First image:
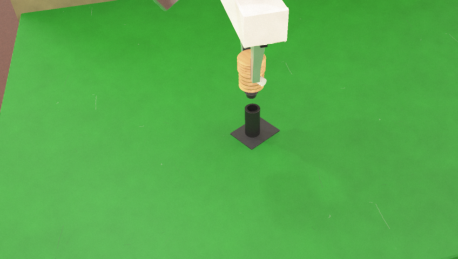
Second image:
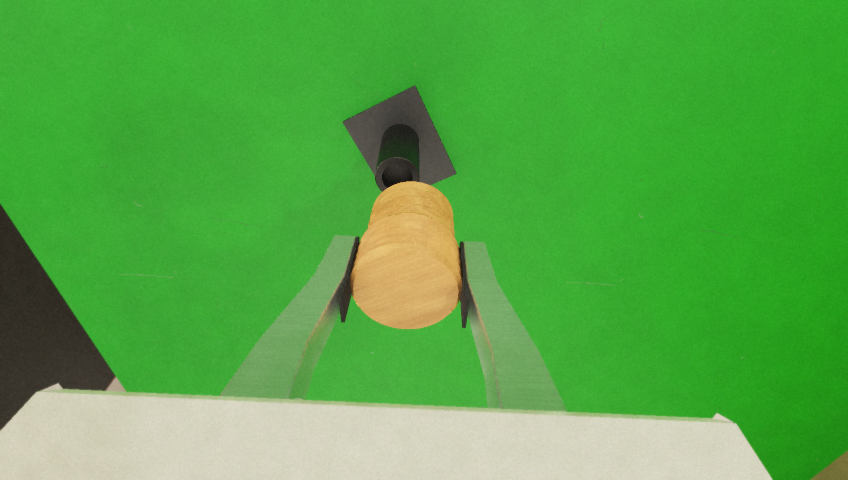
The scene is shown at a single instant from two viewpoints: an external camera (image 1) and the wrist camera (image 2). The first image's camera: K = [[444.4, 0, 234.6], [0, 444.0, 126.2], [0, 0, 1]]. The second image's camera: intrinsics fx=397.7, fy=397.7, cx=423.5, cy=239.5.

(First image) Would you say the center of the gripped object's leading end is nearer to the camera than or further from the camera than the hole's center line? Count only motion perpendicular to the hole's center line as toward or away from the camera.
Further
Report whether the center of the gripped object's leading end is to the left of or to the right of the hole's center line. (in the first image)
Left
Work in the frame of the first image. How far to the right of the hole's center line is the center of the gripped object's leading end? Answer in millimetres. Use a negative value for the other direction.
-1
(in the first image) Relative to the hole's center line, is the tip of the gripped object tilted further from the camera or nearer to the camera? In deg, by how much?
Further, 2 degrees
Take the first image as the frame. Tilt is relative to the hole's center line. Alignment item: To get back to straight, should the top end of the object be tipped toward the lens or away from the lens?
The top end should be tipped 2° away from the lens.
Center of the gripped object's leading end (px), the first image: [251, 95]
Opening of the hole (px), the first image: [252, 108]
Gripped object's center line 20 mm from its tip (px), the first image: [251, 84]
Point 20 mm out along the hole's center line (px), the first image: [252, 96]
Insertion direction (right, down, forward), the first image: [0.03, 0.75, 0.66]
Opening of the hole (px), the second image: [397, 178]
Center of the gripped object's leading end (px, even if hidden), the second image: [414, 195]
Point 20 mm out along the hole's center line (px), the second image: [395, 198]
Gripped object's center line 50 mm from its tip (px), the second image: [408, 262]
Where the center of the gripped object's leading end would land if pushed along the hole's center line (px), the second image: [414, 180]
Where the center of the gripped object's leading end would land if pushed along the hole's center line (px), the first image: [251, 104]
